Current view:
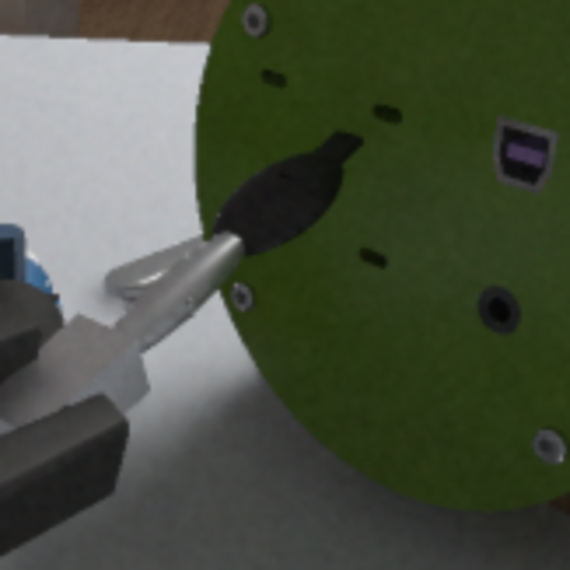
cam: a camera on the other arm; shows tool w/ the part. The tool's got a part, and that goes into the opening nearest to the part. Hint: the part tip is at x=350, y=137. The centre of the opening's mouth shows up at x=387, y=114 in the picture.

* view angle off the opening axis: 42°
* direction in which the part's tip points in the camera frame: [0.65, -0.60, 0.48]
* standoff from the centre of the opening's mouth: 0.009 m
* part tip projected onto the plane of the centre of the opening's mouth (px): x=385, y=127
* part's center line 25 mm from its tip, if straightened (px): x=237, y=170

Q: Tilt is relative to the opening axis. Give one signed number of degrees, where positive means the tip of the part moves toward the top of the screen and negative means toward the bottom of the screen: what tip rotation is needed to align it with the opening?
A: -20

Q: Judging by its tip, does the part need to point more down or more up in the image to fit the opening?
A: down

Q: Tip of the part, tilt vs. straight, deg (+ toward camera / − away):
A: 2°

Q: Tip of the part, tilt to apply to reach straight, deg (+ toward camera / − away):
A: -2°

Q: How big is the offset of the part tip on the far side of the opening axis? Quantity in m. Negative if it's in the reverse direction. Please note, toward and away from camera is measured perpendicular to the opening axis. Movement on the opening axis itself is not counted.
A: 0.001

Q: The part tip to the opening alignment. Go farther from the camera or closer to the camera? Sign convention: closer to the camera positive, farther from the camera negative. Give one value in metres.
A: 0.001

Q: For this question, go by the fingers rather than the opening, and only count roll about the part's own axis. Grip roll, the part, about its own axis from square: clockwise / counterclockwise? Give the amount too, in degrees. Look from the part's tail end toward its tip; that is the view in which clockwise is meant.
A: Unclear from this view: somewhere between 10° clockwise and 21° counterclockwise. I'd look again from closer, or from another side.

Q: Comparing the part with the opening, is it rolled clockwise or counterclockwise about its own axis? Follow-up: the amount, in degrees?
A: Can't tell exactly from this view: somewhere between 7° clockwise and 24° counterclockwise. I'd look again from closer, or from another side.
